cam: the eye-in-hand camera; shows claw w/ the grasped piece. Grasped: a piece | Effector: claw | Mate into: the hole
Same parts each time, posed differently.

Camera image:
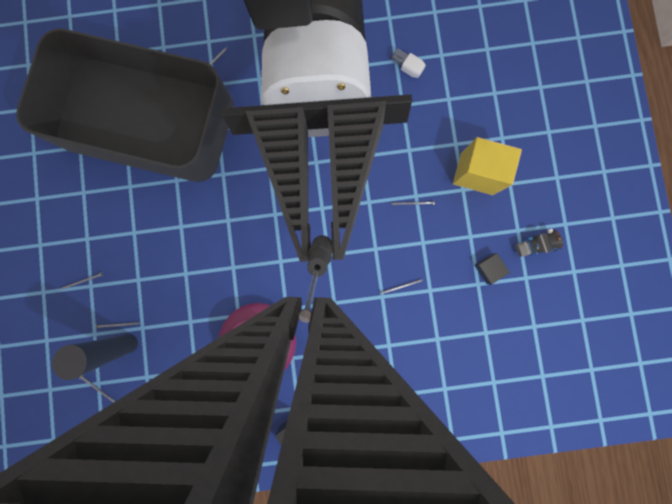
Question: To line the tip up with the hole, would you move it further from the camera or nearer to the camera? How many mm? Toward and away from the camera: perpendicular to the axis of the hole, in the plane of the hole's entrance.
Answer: 0 mm
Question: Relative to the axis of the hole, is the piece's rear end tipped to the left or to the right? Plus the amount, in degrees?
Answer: 0°
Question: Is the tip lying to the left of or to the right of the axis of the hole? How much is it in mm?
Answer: 0 mm
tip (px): [316, 270]
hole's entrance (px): [317, 267]
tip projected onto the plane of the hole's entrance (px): [317, 267]
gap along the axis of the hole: 4 mm

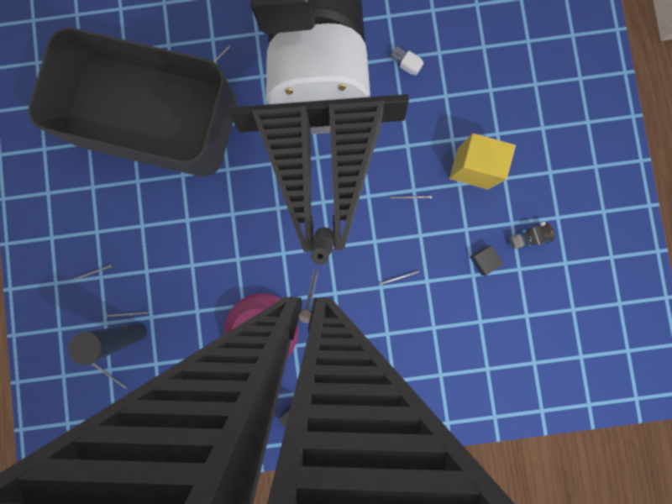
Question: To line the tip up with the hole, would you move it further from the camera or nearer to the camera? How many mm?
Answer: 0 mm
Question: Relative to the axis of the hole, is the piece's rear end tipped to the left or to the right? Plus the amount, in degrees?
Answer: 0°
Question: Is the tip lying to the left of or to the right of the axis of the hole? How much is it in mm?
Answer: 0 mm
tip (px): [316, 269]
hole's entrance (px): [319, 256]
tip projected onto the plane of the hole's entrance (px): [319, 256]
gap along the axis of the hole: 20 mm

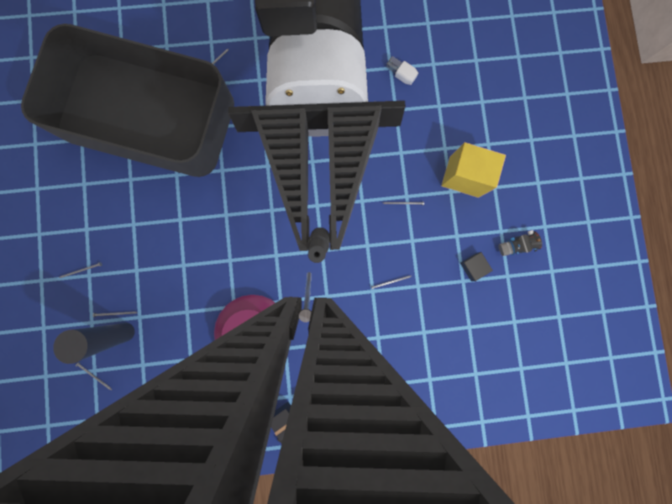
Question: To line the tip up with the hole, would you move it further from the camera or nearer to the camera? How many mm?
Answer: nearer, 3 mm
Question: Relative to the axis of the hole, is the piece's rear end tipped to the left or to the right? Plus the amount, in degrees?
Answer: right, 3°
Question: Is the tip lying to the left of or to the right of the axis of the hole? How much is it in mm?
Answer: left, 2 mm
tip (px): [309, 272]
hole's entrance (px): [316, 254]
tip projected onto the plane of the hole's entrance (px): [312, 258]
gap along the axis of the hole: 22 mm

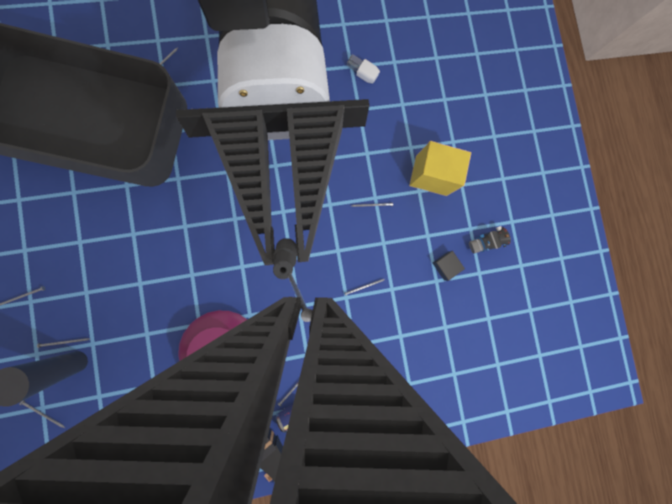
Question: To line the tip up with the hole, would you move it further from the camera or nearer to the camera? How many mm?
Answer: further, 1 mm
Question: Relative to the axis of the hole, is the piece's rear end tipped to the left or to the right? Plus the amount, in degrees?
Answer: right, 10°
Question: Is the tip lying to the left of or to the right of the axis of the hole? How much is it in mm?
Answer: right, 3 mm
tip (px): [288, 272]
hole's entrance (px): [282, 270]
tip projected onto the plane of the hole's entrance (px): [289, 268]
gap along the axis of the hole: 5 mm

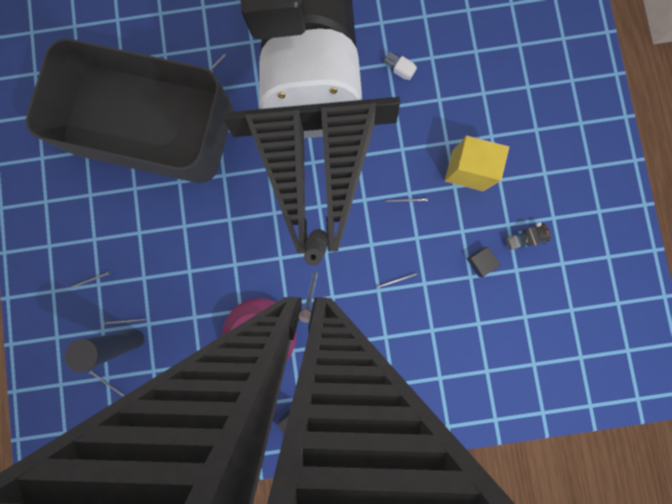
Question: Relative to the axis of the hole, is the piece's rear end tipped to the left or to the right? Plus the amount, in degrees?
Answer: 0°
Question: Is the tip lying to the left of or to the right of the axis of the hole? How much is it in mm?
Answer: right, 3 mm
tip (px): [315, 271]
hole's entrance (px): [312, 257]
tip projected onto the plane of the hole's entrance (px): [318, 258]
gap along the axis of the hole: 20 mm
